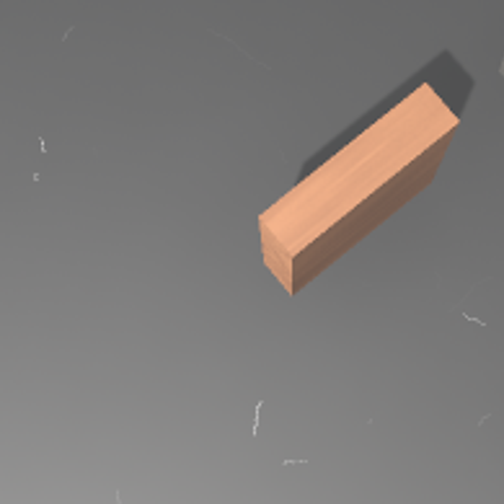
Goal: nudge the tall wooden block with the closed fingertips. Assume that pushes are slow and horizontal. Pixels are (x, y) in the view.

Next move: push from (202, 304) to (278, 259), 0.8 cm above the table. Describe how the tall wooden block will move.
It slides along with almost no turn.

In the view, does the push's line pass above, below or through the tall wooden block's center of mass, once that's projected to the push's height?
Through it

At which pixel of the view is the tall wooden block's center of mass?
(353, 198)

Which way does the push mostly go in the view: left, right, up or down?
right
